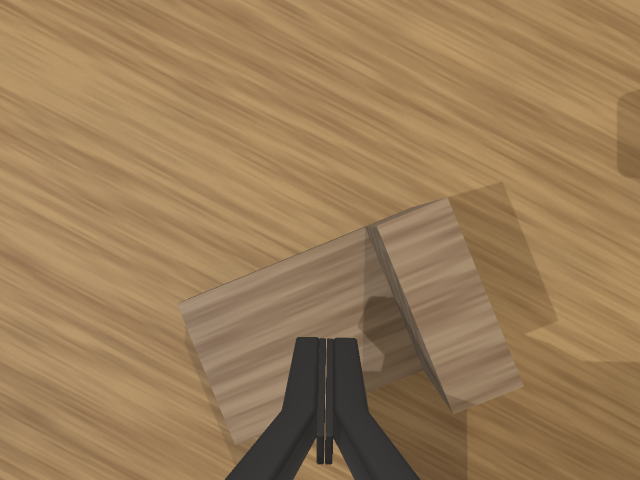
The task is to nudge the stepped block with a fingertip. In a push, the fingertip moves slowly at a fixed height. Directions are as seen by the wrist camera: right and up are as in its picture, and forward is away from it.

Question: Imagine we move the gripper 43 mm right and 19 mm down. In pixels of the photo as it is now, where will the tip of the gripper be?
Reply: (477, 421)

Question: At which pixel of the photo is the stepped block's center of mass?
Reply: (366, 312)

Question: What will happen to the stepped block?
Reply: It slides, and turns counterclockwise by about 10° (seen from above).

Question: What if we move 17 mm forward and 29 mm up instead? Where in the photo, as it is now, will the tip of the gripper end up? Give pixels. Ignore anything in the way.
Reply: (325, 248)

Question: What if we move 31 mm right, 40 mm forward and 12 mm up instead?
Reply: (408, 292)

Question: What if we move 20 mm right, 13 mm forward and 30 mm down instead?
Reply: (390, 439)

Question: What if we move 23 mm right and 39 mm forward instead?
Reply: (387, 327)

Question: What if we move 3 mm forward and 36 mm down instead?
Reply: (326, 475)

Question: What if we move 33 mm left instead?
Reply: (208, 352)

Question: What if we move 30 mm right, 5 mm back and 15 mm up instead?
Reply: (437, 302)
